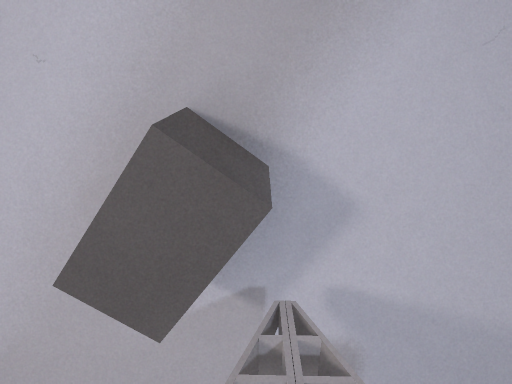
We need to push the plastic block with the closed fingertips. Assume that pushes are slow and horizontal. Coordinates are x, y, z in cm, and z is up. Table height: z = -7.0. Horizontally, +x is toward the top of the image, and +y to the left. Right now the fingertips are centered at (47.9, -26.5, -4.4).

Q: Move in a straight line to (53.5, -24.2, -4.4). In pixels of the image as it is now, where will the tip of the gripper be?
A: (215, 162)

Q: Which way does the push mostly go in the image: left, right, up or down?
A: up

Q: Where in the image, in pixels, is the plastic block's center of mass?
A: (174, 218)

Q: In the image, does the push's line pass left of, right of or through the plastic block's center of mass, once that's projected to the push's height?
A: Right of it

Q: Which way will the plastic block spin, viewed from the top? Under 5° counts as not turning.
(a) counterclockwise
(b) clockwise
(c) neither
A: a

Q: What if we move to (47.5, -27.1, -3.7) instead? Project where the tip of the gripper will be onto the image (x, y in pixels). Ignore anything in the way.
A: (301, 334)

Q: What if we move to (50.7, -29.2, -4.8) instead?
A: (363, 239)
